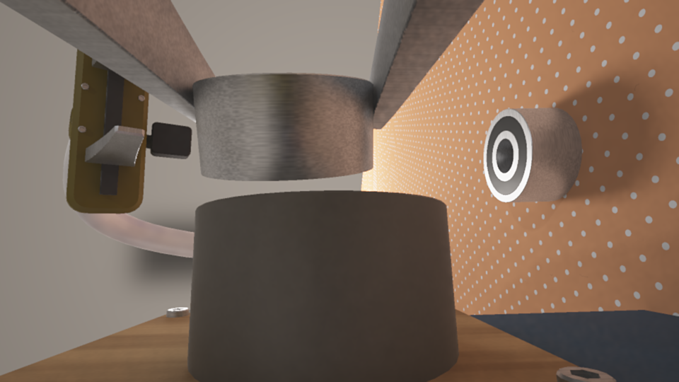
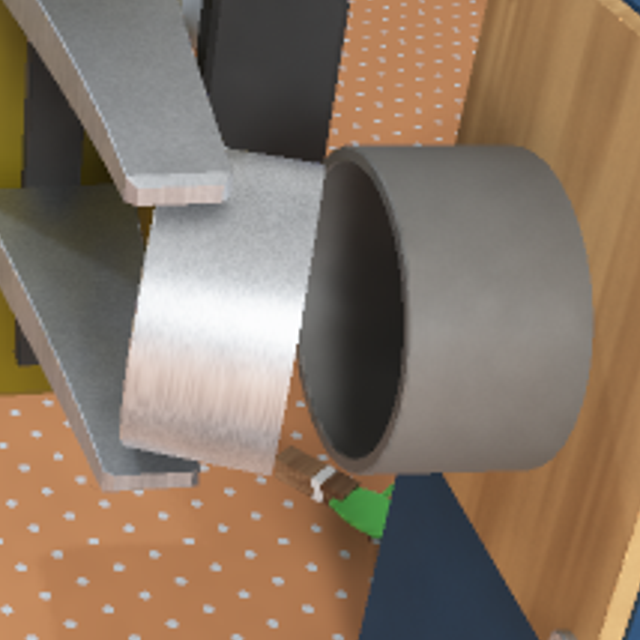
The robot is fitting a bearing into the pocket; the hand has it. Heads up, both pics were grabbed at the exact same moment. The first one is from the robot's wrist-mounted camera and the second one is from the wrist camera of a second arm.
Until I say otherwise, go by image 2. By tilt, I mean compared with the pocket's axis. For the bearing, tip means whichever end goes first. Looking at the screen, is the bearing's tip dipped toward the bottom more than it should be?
Yes
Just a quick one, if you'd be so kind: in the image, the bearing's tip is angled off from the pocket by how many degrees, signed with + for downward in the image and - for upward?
+12°
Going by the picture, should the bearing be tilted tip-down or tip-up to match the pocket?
tip-up
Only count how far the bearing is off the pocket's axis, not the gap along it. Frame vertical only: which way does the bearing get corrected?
Toward the top
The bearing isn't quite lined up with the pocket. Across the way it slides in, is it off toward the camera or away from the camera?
toward
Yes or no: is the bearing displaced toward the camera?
Yes
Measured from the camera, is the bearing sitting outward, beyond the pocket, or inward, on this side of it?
Inward
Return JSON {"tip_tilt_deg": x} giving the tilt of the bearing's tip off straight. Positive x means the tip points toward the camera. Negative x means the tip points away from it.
{"tip_tilt_deg": 18}
